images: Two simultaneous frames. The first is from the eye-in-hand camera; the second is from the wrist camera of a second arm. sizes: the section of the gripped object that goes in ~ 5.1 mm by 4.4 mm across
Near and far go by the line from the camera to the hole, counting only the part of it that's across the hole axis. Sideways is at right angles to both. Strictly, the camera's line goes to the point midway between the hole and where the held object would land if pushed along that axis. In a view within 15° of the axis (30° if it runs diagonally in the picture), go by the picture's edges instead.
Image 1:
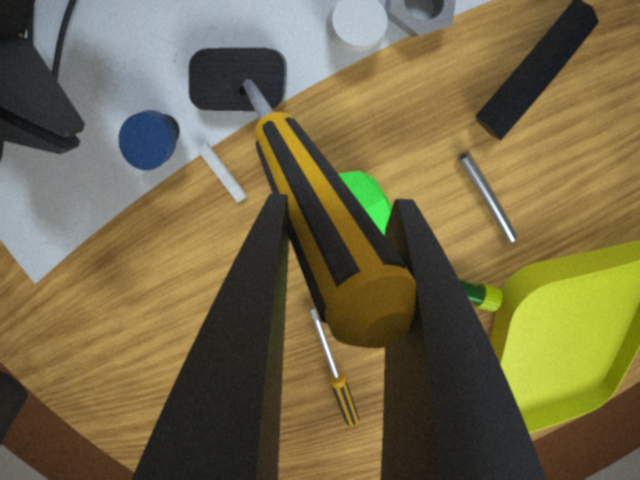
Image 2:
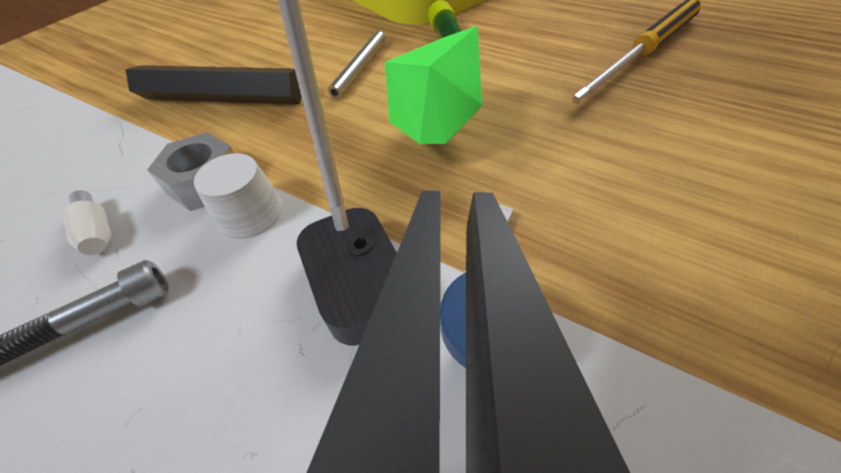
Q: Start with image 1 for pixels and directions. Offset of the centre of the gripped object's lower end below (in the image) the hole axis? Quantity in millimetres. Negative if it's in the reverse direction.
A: -4

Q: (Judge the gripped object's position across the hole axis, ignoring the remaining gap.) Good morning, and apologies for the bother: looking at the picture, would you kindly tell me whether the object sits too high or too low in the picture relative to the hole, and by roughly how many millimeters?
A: Too high, by 4 mm

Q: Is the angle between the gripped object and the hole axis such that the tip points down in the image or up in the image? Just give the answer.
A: up

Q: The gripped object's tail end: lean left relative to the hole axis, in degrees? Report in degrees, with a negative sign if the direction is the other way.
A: -16

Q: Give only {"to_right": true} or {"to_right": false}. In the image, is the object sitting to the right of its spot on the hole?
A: {"to_right": true}
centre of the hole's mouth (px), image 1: (243, 90)
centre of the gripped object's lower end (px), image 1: (248, 83)
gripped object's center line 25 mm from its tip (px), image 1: (254, 94)
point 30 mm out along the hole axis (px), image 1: (229, 97)
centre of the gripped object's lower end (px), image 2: (342, 227)
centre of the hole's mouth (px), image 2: (360, 243)
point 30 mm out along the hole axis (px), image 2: (342, 185)
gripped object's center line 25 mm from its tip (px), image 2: (326, 162)
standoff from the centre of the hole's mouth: 8 mm
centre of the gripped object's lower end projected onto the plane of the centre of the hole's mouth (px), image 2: (346, 240)
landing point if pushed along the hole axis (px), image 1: (251, 82)

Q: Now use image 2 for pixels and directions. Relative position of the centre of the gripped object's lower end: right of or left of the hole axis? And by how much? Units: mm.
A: 4 mm left

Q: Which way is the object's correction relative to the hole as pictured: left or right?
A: Right
